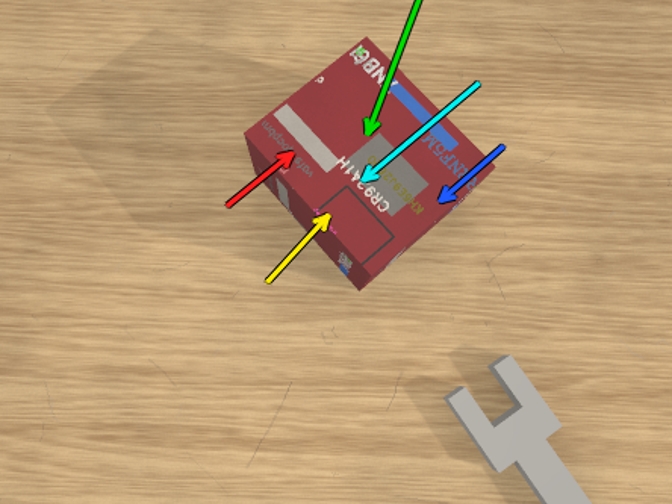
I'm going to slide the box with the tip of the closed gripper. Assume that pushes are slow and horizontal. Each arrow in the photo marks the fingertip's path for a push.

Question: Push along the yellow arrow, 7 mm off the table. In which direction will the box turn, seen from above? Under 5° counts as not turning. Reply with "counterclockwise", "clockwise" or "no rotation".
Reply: no rotation
